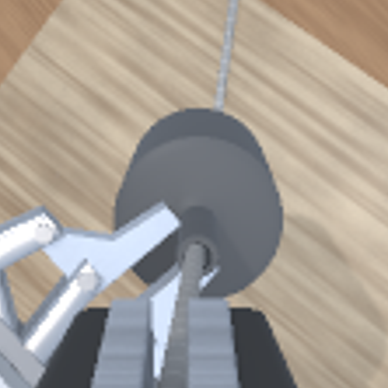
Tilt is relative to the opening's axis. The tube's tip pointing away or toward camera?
away

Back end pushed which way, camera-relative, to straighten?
Away from the camera.

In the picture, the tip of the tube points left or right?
right

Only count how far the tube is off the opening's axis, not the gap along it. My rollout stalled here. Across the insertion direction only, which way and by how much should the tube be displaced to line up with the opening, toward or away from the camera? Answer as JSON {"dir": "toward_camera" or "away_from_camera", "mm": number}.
{"dir": "away_from_camera", "mm": 2}

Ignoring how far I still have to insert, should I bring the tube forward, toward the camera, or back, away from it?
I should bring it back.
